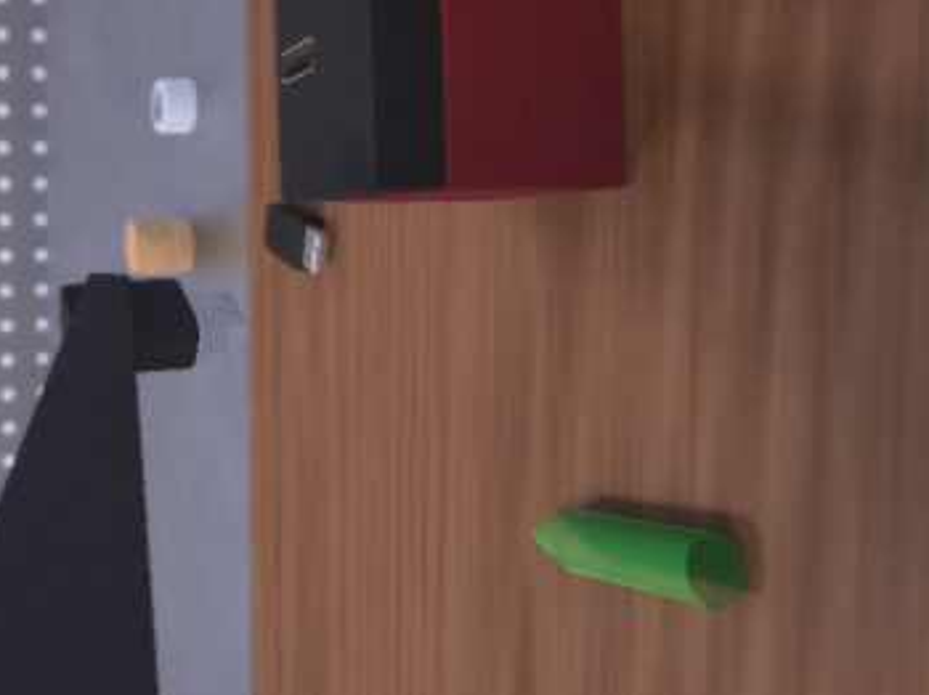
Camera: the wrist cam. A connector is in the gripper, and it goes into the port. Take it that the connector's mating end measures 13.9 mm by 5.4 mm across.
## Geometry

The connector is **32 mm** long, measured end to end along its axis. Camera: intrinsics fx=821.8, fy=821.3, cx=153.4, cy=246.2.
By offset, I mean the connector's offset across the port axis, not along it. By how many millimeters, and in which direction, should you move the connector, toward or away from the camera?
20.4 mm away from the camera
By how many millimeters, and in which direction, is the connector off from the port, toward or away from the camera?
20.4 mm toward the camera
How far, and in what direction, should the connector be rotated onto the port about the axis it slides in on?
28 degrees counterclockwise
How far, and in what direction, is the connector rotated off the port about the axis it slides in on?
28 degrees clockwise
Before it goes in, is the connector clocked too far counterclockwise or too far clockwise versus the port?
clockwise
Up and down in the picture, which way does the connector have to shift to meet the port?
Up
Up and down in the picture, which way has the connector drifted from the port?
Down
